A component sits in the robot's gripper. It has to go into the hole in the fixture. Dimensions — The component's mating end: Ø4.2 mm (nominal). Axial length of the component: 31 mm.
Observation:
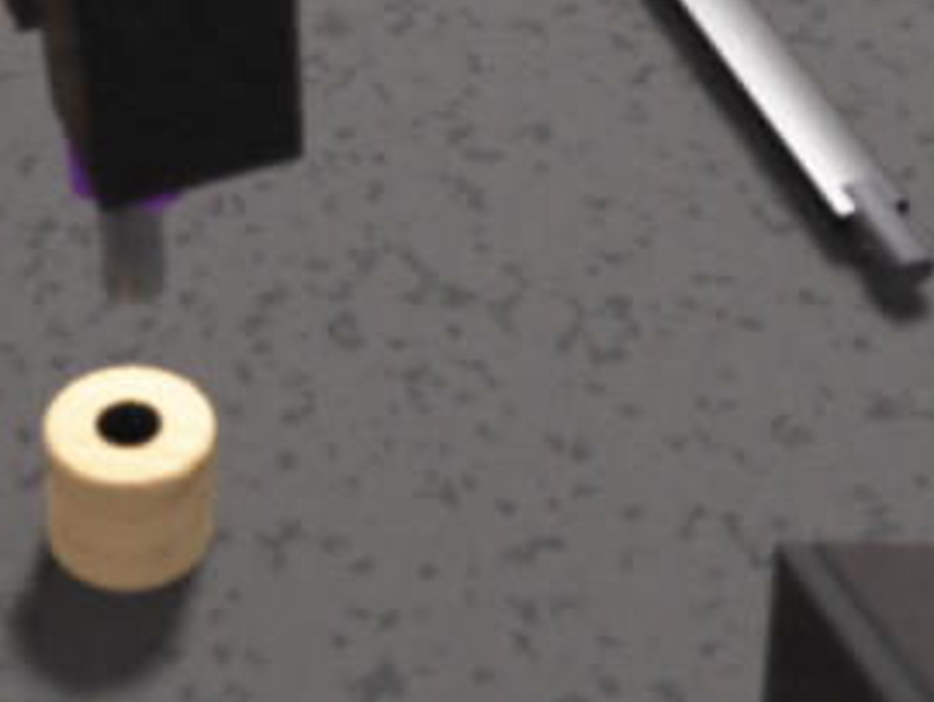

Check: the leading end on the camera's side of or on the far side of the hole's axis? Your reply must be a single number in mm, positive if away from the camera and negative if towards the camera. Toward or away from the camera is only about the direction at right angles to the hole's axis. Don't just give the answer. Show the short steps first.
Leading end at (134,283), hole at (129,423)
Gap along the axis ≈ 14.1 mm
Pushed straight in, it lands at (136,439)
Its miss has a component of 15.8 px towards the camera
Scale that way ≈ 10.77 px/mm
Offset = 15.8 / 10.77 = 1.5 mm
Answer: -1.5
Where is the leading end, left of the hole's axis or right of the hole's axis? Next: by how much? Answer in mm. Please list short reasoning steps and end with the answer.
Leading end at (134,283), hole at (129,423)
Gap along the axis ≈ 14.1 mm
Pushed straight in, it lands at (136,439)
Its miss has a component of 7.3 px right
Scale that way ≈ 14.99 px/mm
Offset = 7.3 / 14.99 = 0.5 mm
Answer: 0.5 mm right
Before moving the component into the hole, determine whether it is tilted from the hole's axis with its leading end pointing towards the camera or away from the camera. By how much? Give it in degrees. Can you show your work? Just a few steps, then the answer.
If it were straight, the component would be seen about 48° from end-on
It's seen about 50° from end-on
Its rear end leans 50 - 48 = 2° away from the camera, so its leading end points towards the camera
Answer: 2° towards
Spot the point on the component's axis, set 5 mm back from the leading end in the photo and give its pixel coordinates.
(131,222)
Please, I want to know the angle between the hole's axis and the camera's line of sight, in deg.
44
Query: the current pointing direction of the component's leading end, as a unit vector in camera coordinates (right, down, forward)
[-0.04, 0.80, 0.59]
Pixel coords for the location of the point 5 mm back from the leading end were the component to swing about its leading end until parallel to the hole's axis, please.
(134,224)
